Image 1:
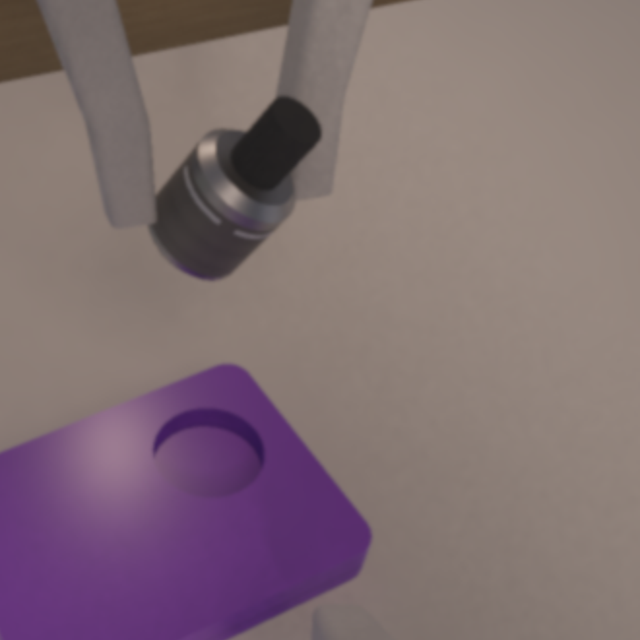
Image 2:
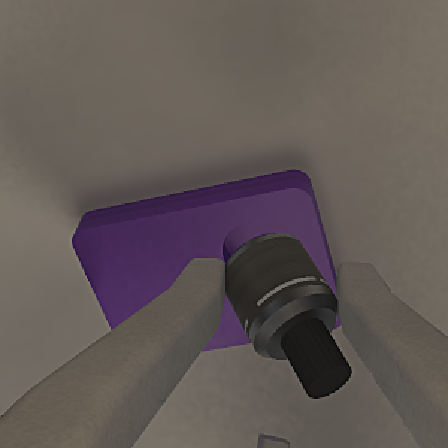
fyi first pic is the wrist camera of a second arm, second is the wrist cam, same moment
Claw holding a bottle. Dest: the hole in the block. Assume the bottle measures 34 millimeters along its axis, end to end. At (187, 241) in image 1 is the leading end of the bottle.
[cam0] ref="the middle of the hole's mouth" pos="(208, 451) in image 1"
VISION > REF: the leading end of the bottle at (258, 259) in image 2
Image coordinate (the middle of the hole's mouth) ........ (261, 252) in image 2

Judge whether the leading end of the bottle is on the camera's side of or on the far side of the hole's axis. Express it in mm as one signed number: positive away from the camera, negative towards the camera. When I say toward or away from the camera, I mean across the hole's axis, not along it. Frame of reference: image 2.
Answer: -24.1
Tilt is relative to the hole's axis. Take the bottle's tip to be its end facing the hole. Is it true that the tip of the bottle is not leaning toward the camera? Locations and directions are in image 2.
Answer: No
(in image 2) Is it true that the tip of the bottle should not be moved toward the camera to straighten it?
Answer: Yes
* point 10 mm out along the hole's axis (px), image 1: (211, 420)
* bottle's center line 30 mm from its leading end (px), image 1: (283, 135)
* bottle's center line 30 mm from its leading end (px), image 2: (320, 366)
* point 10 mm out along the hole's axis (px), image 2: (259, 274)
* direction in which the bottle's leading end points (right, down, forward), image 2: [-0.41, -0.60, 0.68]
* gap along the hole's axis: 34.3 mm
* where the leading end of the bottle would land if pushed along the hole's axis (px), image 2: (263, 180)
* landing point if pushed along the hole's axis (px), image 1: (181, 363)
